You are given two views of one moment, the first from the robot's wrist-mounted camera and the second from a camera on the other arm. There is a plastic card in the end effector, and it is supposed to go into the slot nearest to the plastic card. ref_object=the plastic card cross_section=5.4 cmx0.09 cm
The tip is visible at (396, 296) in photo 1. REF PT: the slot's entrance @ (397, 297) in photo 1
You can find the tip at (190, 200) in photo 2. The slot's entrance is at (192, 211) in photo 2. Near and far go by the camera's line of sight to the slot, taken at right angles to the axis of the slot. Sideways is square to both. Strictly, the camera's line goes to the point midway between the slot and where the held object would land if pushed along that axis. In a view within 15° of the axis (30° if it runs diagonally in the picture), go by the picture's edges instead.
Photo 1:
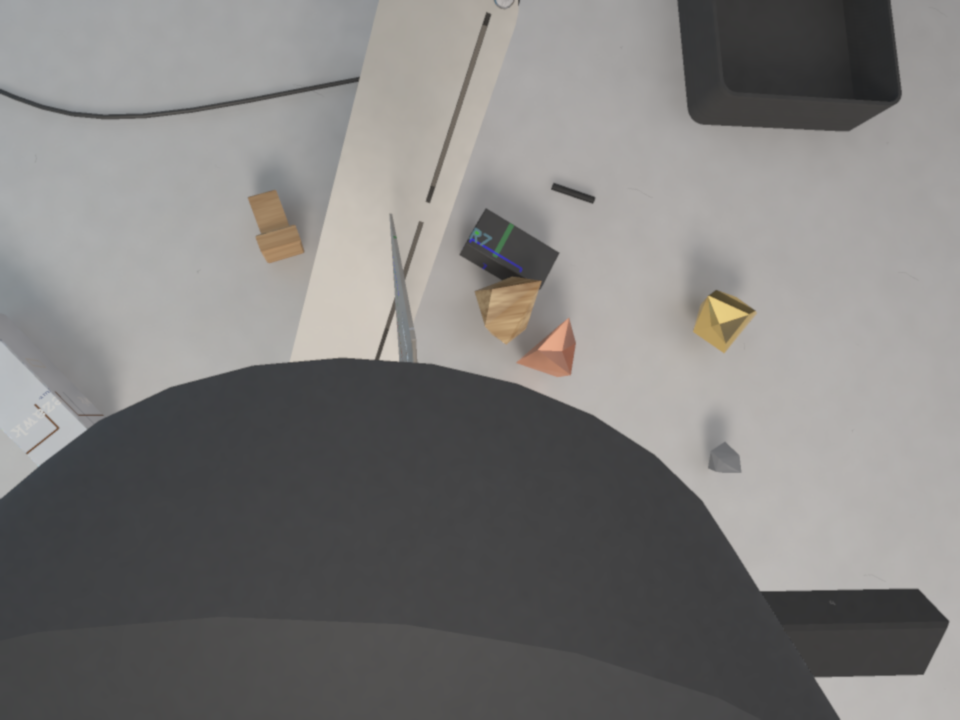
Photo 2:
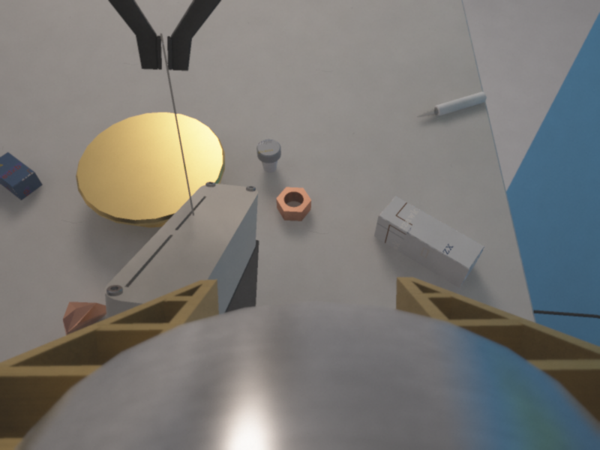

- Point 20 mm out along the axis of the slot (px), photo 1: (390, 318)
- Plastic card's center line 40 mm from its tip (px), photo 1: (404, 352)
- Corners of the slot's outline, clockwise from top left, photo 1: (418, 222), (423, 224), (378, 363), (373, 362)
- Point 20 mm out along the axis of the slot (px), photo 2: (191, 177)
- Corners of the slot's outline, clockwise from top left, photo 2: (203, 196), (206, 196), (178, 229), (174, 229)
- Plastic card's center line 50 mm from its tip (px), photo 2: (174, 108)
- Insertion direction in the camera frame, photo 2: [-0.08, 0.92, 0.37]
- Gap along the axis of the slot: 8 mm
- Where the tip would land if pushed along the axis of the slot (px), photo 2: (190, 213)
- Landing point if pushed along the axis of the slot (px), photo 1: (398, 288)

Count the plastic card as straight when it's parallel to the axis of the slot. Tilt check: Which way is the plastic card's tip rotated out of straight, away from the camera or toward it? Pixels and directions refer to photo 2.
The tip is rotated 3° toward the camera.

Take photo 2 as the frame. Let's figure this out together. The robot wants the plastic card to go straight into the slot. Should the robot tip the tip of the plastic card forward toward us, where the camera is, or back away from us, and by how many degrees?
Back away from us, 3 degrees.

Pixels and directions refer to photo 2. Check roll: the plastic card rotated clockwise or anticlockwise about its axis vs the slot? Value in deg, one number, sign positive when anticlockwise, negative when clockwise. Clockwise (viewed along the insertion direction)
20

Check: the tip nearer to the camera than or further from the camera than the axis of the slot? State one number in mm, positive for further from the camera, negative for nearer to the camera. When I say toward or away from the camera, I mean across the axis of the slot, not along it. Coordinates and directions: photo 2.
-3

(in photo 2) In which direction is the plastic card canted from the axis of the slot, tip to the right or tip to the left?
Right

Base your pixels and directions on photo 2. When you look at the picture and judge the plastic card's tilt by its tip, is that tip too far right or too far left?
The tip is too far right.

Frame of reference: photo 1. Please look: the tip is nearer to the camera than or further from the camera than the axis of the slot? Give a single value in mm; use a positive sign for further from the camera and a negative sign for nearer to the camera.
-3

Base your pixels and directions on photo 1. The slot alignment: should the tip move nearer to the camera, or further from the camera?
Further
